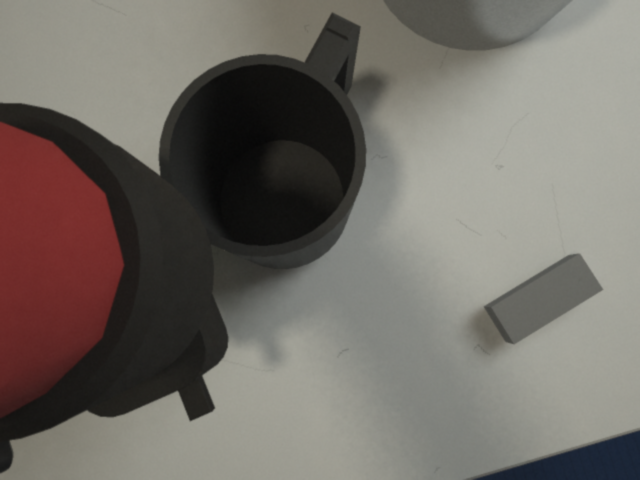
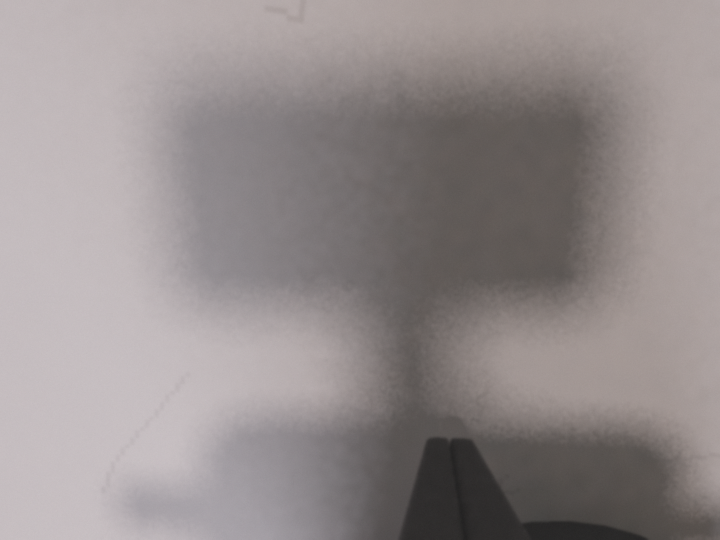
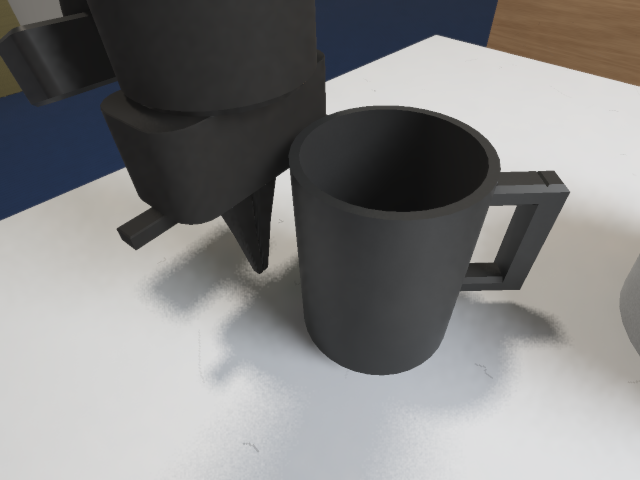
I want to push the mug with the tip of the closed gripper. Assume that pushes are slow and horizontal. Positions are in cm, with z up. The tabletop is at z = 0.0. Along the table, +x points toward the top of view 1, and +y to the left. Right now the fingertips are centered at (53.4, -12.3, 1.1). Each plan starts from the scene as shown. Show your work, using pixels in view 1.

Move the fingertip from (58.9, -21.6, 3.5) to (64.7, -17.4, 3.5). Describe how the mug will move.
Center of mass: (282, 172)
Path: (395, 154) to (300, 28)
Looking along the push, its line passes 4.5 cm right of the center of mass.
Pushing on the right turns it counterclockwise.
Answer: It slides, and turns counterclockwise by about 25° (seen from above).

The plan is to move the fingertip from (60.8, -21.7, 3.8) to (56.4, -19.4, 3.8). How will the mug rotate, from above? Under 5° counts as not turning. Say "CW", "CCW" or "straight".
Center of mass: (282, 172)
Path: (397, 110) to (345, 208)
Looking along the push, its line passes 3.1 cm left of the center of mass.
Pushing on the left turns it clockwise.
Answer: CW
